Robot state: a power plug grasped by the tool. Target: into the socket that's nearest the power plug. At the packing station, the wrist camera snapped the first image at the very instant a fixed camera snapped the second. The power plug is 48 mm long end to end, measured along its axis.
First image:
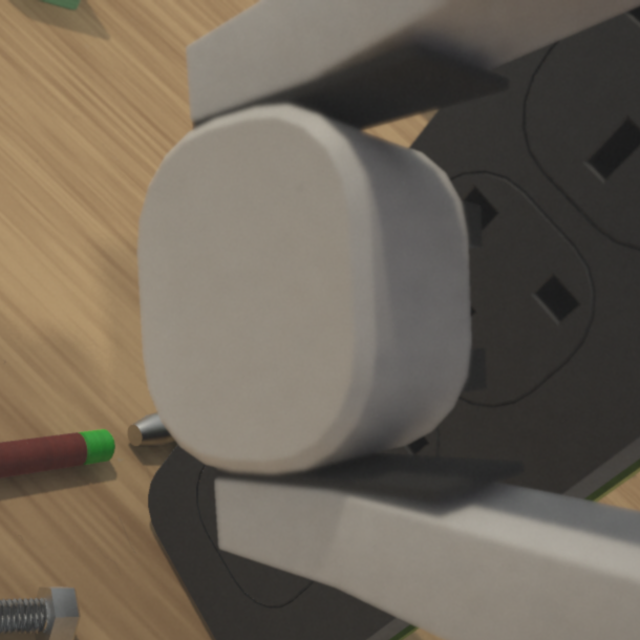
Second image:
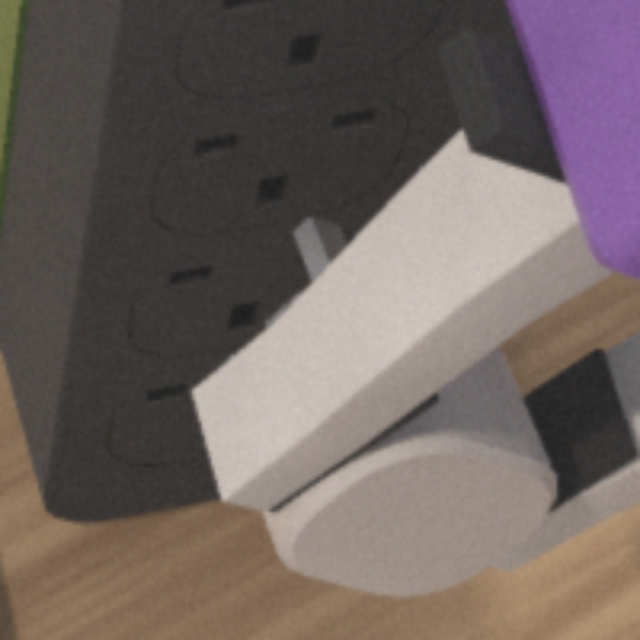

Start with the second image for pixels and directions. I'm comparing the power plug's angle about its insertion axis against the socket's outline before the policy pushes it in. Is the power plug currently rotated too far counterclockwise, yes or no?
No.
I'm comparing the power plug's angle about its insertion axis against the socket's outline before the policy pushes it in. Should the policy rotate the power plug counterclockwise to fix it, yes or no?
Yes.
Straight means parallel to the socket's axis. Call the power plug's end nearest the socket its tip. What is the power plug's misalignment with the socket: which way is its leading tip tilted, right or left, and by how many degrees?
Left, 3 degrees
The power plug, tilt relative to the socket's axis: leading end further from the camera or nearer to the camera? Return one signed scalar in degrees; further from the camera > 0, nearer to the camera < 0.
6
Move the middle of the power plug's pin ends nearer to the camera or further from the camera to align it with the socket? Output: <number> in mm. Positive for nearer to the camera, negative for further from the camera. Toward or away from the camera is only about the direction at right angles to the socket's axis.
1.1
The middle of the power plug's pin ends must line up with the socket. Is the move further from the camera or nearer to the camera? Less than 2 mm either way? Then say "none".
none
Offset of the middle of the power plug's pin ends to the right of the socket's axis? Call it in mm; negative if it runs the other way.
1.2
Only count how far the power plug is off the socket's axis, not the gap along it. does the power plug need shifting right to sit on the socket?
no
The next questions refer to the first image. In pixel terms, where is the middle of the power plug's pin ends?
(417, 303)
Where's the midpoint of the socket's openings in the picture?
(478, 290)
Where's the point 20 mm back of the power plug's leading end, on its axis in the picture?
(354, 300)
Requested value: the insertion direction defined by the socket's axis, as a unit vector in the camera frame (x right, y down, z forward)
[0.70, -0.12, 0.71]
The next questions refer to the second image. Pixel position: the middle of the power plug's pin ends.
(322, 279)
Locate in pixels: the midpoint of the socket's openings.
(278, 166)
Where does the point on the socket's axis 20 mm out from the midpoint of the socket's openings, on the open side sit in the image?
(312, 274)
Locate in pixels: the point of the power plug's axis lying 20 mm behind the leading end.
(363, 380)
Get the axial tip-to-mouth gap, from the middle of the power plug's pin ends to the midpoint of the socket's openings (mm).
20.9 mm
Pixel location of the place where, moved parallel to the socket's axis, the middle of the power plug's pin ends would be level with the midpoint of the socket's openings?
(286, 167)
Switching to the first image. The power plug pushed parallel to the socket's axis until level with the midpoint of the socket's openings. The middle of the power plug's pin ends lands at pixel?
(480, 299)
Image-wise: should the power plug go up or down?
Up
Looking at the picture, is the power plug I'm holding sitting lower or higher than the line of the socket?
lower
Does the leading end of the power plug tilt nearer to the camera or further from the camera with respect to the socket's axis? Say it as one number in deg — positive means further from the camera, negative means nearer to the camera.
6
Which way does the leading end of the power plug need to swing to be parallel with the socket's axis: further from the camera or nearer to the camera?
Nearer
